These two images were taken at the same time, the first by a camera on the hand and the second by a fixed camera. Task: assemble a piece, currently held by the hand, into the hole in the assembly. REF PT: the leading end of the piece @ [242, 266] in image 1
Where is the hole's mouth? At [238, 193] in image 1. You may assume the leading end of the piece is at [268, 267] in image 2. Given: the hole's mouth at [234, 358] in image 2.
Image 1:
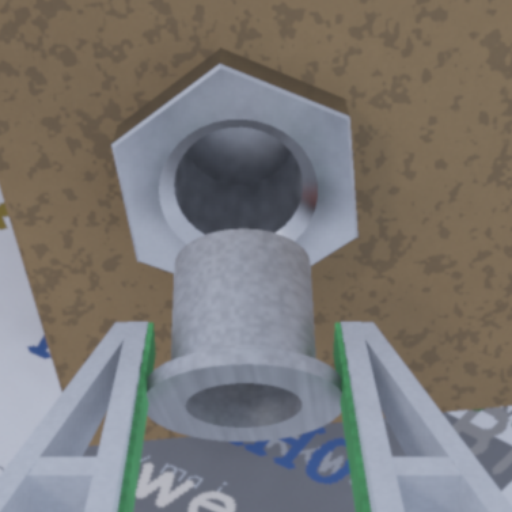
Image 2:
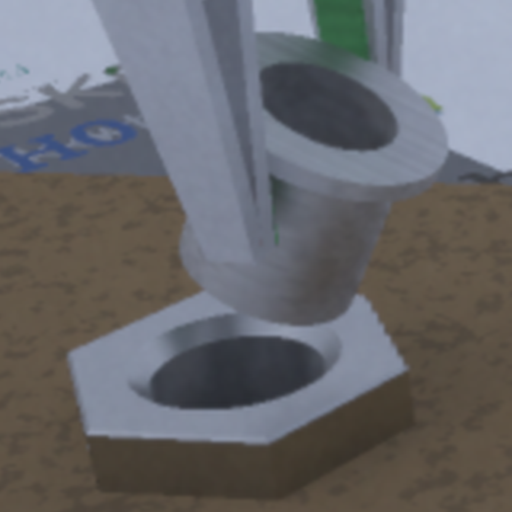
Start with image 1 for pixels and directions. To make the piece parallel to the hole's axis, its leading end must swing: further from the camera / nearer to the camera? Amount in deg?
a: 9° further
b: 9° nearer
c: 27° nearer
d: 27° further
d

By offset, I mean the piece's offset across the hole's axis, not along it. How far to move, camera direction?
5.4 mm toward the camera.

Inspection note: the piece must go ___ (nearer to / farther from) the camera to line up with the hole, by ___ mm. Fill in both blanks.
Nearer to, 5.4 mm

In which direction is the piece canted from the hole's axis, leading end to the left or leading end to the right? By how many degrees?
1° left
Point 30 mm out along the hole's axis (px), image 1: [236, 318]
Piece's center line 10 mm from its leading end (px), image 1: [243, 334]
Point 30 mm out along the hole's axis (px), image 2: [183, 78]
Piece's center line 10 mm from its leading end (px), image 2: [297, 187]
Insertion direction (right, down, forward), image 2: [0.04, 0.85, 0.53]
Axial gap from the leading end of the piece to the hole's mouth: 10.5 mm
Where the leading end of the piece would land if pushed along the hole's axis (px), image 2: [284, 361]
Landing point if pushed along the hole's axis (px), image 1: [242, 227]

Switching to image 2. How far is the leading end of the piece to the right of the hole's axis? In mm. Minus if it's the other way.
4.9

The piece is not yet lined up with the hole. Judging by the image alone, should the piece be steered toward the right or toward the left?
Toward the left
